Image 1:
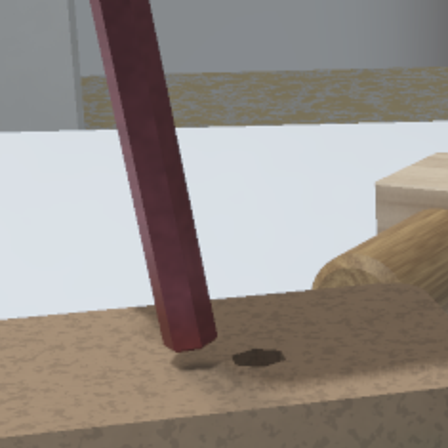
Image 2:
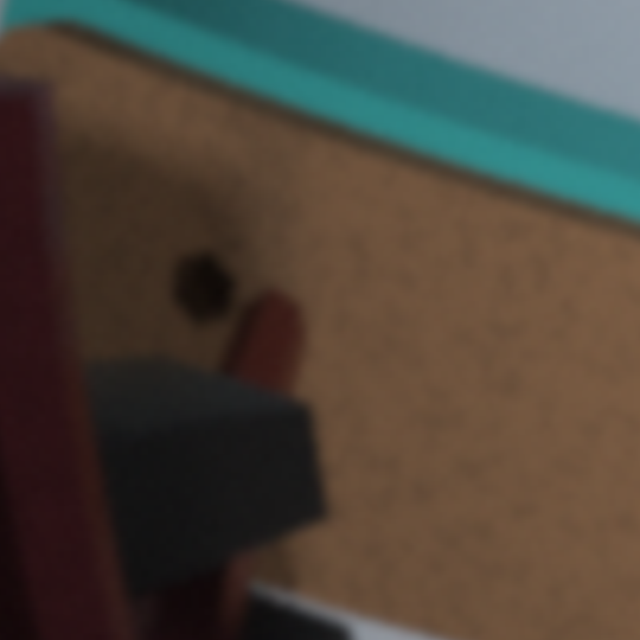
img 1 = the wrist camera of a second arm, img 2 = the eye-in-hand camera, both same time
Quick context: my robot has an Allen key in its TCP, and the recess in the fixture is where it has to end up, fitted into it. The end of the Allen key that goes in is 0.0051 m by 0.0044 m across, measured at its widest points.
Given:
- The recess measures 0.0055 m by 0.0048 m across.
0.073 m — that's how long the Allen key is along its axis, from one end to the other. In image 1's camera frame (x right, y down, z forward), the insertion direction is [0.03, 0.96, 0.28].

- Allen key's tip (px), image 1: [191, 343]
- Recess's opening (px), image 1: [258, 357]
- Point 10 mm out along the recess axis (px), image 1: [253, 255]
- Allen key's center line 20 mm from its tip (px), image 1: [147, 134]
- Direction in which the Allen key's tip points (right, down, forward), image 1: [0.15, 0.94, 0.30]
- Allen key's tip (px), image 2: [275, 322]
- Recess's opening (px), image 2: [203, 288]
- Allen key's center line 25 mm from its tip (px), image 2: [237, 437]
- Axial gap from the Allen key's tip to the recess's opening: 2.1 mm
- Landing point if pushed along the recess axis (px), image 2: [282, 316]
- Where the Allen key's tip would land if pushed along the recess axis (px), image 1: [192, 365]
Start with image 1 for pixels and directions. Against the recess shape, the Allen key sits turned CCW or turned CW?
CCW
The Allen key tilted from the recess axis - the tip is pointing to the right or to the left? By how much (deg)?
Right, 8°
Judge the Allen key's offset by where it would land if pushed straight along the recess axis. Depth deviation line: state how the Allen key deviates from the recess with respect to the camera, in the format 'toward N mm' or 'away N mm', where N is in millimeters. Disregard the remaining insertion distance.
toward 0.8 mm
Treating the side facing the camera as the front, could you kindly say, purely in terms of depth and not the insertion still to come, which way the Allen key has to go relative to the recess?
Toward the back
